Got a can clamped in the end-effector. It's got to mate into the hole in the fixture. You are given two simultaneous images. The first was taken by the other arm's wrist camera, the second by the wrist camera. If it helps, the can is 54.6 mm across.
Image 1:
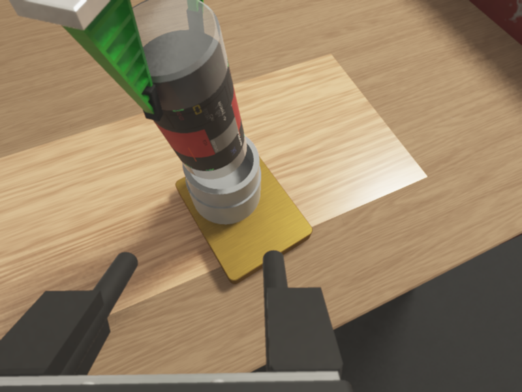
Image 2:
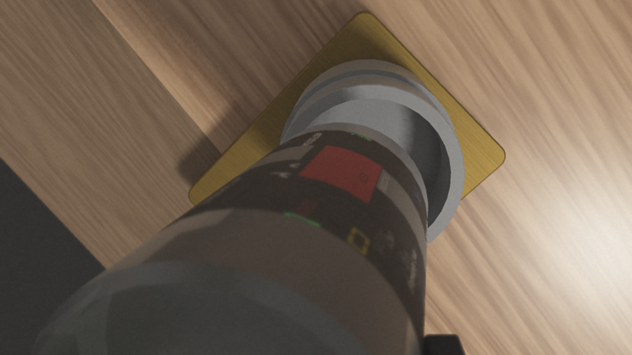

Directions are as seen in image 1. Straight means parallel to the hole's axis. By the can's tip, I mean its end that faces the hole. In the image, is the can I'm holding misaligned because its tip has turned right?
Yes
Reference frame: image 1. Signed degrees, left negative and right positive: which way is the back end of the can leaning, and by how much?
-6°
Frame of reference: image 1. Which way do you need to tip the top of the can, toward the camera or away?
away
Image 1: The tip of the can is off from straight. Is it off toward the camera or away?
away
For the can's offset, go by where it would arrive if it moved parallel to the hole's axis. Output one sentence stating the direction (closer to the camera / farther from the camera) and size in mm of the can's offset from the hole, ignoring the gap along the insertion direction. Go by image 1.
The can is 8.2 mm closer to the camera.
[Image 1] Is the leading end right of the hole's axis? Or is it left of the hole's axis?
Left
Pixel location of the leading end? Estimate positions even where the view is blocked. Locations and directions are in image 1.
(213, 149)
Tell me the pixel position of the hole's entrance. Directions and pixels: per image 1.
(220, 159)
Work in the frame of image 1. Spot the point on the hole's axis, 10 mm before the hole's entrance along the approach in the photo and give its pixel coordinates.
(219, 153)
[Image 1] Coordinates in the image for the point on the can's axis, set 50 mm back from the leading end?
(198, 113)
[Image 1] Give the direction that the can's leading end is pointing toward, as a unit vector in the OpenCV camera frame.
[0.07, 0.34, 0.94]
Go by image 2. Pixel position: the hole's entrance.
(368, 178)
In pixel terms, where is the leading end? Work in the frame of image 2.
(342, 205)
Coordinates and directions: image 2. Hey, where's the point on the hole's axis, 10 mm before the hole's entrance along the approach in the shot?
(369, 187)
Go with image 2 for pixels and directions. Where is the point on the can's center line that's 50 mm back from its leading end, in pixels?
(309, 265)
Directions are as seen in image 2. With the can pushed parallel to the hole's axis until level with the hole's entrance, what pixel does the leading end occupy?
(344, 177)
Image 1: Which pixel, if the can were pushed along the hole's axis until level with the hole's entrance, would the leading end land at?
(217, 168)
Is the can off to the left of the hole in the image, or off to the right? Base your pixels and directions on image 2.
It's off to the left.
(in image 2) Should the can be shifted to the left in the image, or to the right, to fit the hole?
It should be shifted to the right.
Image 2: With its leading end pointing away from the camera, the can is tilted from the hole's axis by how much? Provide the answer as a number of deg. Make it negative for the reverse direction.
+4
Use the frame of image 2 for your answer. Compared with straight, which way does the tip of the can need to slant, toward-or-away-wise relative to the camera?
Toward the camera
